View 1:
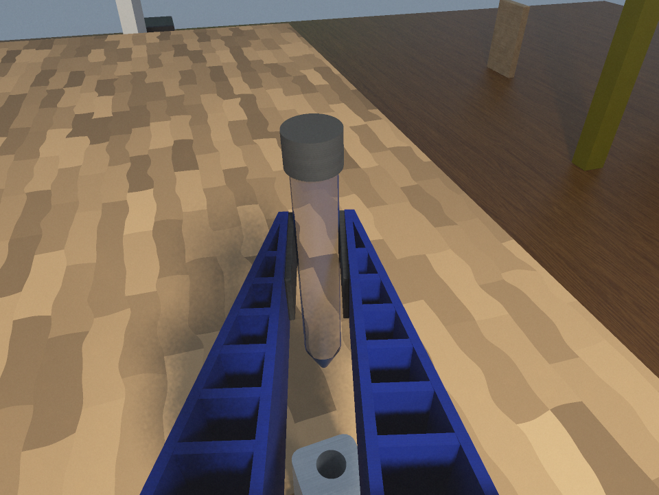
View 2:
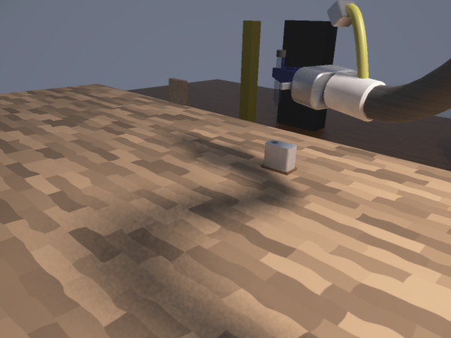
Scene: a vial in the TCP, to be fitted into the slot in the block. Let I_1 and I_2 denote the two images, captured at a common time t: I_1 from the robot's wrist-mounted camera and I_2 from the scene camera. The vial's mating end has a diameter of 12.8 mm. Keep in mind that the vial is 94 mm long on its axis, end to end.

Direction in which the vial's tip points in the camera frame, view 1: [0.02, 0.76, 0.65]
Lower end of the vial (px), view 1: (323, 364)
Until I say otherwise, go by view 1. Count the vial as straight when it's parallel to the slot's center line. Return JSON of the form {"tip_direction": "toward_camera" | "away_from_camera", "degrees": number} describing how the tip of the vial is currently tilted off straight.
{"tip_direction": "away_from_camera", "degrees": 4}
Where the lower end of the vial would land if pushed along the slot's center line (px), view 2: (273, 142)
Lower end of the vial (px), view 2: (276, 105)
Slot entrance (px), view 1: (331, 464)
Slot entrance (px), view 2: (274, 142)
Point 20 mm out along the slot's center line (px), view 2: (275, 131)
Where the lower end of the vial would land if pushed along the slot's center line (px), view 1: (324, 463)
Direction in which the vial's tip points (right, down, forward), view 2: [-0.04, 0.90, 0.44]
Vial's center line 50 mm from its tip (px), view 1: (318, 263)
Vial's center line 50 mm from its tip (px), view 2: (278, 77)
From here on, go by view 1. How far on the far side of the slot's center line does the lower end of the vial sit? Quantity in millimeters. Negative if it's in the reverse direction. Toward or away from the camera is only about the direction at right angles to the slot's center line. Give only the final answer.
0.3
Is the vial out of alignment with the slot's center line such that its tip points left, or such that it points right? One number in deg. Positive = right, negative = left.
2
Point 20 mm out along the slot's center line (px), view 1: (331, 439)
